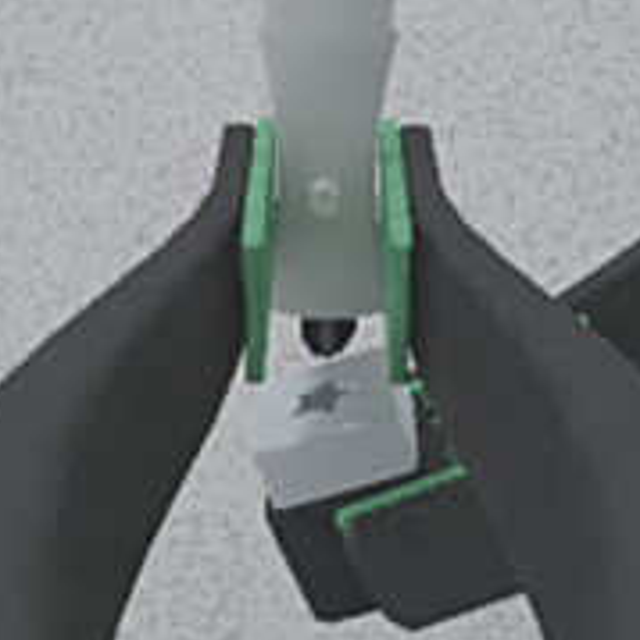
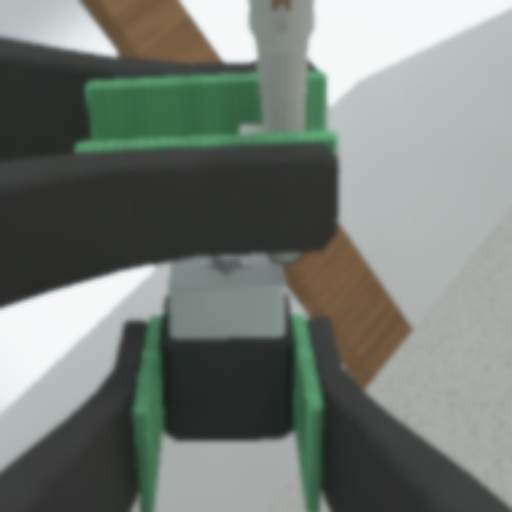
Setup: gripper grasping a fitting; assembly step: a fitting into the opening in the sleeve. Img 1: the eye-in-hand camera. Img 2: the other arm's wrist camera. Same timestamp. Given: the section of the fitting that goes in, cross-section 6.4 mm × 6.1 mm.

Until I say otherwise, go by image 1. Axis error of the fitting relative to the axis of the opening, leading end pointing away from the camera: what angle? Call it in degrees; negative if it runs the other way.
6
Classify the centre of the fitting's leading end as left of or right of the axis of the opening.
Right
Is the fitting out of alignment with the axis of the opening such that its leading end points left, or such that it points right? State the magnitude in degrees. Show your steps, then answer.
Leading end at (326, 352)
30 mm back along its center line: (326, 104)
If it were straight, that would be at (230, 115)
The difference has a component of 92.9 px right
At about 9.53 px/mm, that's 92.9 / 9.53 = 9.7 mm
Its rear end leans asin(9.7 / 30) = 19° that way, so its leading end points left
Final answer: Left, 19°
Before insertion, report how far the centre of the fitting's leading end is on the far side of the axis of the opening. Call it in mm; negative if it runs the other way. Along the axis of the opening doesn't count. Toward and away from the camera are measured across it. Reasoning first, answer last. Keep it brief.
Image 1: leading end at (326, 352), opening at (321, 396)
Image 2: leading end at (285, 260), opening at (226, 263)
Let g be the gap along the axis, d the offset away from image 1's camera, and s the offset to the right in image 1
s ≈ 2.4 mm
In image 1 it looks 4.4 mm out along the axis: 0.88 g + 0.47 d = 4.4
In image 2 it looks 8.2 mm across the axis (right is positive): 0.98 d + 0.19 s = 8.2
Solving: g = 0.8 mm, d = 7.9 mm
Final answer: 7.9
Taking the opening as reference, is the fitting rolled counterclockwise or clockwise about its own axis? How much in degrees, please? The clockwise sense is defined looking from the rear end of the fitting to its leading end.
Clockwise, 3°
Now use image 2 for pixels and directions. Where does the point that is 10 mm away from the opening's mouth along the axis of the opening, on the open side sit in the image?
(225, 196)
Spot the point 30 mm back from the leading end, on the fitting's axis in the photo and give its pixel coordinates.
(282, 78)
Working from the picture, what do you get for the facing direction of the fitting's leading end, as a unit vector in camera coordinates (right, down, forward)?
[0.02, 0.74, 0.67]
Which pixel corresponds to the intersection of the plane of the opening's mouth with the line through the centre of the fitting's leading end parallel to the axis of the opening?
(285, 265)
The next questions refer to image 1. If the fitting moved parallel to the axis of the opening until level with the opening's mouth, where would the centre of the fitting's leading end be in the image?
(328, 358)
